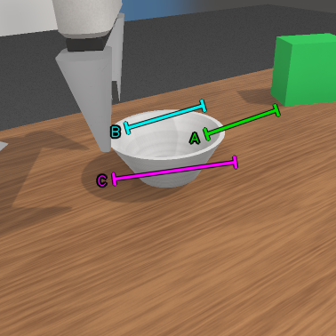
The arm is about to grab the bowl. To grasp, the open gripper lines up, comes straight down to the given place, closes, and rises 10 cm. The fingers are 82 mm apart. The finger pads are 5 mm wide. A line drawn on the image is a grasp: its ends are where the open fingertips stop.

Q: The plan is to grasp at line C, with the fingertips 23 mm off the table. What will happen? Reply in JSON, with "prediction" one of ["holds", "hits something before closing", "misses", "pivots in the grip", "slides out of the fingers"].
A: {"prediction": "slides out of the fingers"}
